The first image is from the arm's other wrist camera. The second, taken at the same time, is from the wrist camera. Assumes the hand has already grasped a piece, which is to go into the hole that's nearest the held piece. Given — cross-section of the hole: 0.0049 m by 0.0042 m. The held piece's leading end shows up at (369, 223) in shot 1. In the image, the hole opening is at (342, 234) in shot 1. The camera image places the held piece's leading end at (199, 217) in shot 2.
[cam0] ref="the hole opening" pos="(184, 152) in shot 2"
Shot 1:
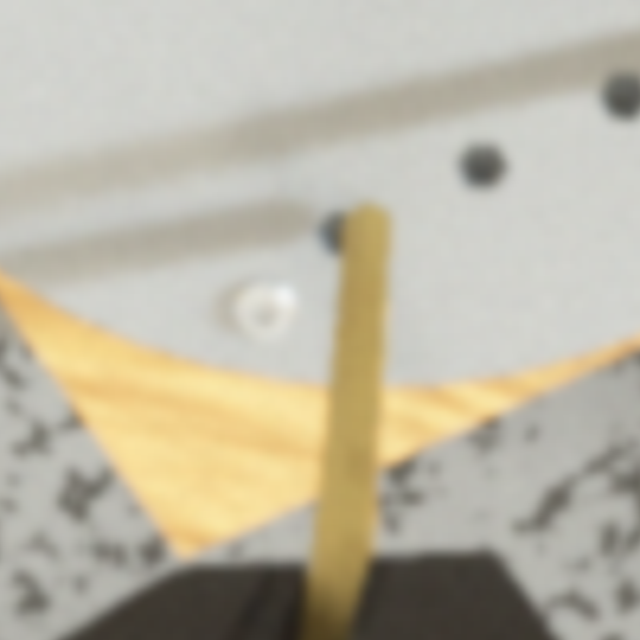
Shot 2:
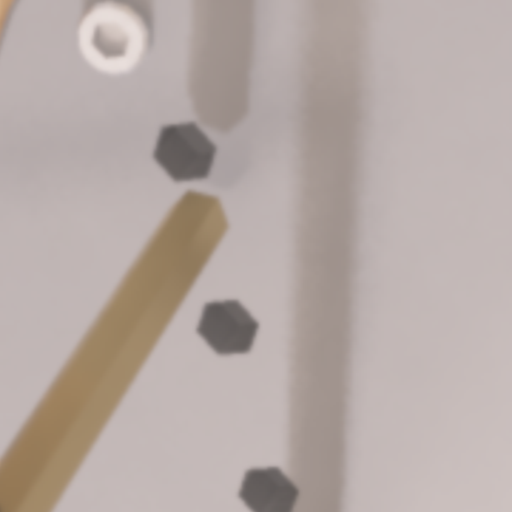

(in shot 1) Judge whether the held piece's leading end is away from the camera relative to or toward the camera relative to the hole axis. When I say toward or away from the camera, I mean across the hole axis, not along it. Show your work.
Shot 1: tip at (369, 223), hole at (342, 234)
Shot 2: tip at (199, 217), hole at (184, 152)
Let g be the gap along the axis, d the offset away from shot 1's camera, and s the offset to the right in shot 1
s ≈ 2.3 mm
In shot 1 it looks -1.0 mm out along the axis: 0.44 g + 0.9 d - 0.01 s = -1.0
In shot 2 it looks 3.7 mm across the axis (right is positive): -0.93 d + 0.36 s = 3.7
Solving: g = 4.1 mm, d = -3.1 mm
Answer: toward
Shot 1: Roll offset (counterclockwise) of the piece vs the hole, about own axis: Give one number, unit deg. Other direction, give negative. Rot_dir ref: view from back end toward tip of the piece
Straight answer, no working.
-24
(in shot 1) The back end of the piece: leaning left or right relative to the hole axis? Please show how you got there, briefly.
Tip at (369, 223)
50 mm back along its center line: (346, 514)
If it were straight, that would be at (368, 546)
The difference has a component of 22.8 px left
At about 14.68 px/mm, that's 22.8 / 14.68 = 1.6 mm
Its back end leans asin(1.6 / 50) = 2° that way, so its tip points right
Answer: left
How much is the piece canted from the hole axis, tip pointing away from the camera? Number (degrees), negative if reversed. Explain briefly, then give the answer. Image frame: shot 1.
Tip at (369, 223)
50 mm back along its center line: (346, 514)
If it were straight, that would be at (368, 546)
The difference has a component of 30.3 px toward the camera
At about 12.32 px/mm, that's 30.3 / 12.32 = 2.5 mm
Its back end leans asin(2.5 / 50) = 3° that way, so its tip points away from the camera
Answer: 3
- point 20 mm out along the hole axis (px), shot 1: (340, 346)
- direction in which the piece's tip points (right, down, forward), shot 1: [0.00, -0.51, 0.86]
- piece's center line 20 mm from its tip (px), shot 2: (123, 335)
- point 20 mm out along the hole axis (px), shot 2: (91, 266)
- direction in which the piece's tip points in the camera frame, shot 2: [0.32, -0.51, 0.80]
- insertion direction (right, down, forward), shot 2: [0.37, -0.51, 0.77]
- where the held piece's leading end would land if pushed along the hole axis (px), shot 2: (216, 195)
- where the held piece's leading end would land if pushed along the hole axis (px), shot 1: (369, 203)
